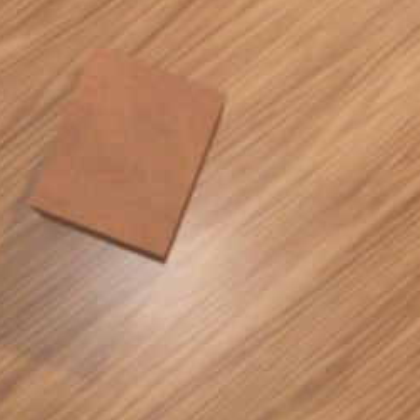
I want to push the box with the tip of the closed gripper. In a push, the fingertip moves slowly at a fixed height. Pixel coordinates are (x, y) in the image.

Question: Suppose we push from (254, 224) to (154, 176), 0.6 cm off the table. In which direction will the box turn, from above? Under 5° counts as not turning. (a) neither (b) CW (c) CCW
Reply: a

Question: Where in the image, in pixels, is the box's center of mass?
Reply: (131, 158)

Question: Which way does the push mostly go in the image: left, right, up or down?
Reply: left
